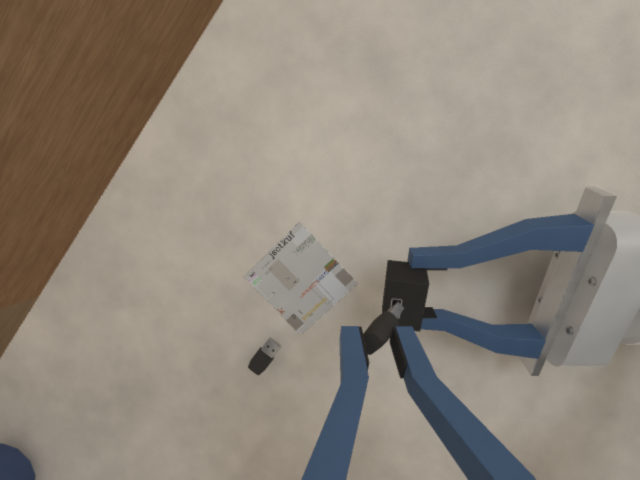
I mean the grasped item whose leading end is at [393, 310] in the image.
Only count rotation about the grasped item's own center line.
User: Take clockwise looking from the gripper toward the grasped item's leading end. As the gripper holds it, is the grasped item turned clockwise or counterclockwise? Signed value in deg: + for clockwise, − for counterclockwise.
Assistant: +32
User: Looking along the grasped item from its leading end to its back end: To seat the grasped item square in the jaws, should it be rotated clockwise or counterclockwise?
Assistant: Clockwise
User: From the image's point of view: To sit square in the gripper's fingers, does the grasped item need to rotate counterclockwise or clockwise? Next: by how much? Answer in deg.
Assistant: Counterclockwise, 32°
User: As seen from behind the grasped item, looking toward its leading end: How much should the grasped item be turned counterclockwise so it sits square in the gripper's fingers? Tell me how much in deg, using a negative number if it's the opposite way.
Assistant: +32
